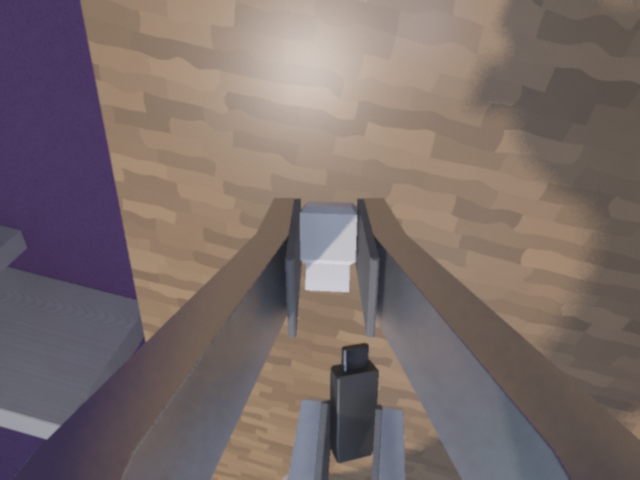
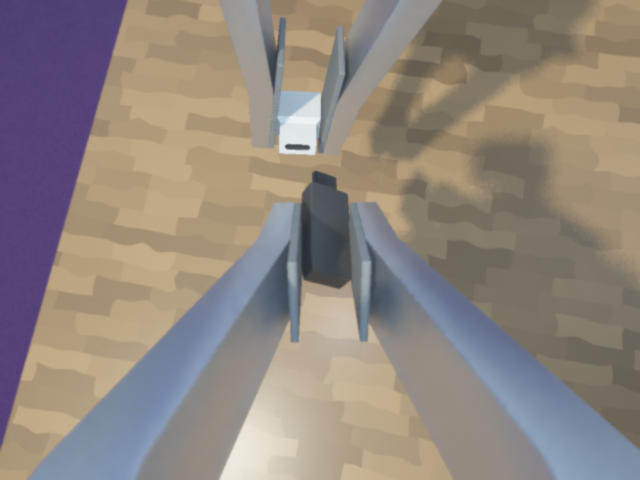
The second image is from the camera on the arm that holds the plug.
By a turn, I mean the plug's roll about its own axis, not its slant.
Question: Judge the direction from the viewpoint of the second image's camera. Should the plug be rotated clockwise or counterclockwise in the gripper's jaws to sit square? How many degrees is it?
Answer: Counterclockwise, 28°
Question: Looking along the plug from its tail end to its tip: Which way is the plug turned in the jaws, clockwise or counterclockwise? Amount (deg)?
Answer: Clockwise, 28°
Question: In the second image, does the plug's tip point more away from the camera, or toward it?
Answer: Away
